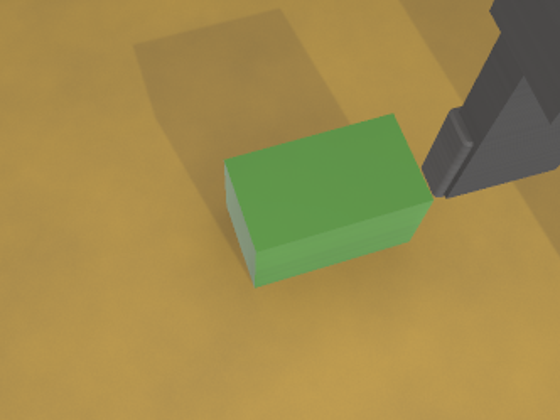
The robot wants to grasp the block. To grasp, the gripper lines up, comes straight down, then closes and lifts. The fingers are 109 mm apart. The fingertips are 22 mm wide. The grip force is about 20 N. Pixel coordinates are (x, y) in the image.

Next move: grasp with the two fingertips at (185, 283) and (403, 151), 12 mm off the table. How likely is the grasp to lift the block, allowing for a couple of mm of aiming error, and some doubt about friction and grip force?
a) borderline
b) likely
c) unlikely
b
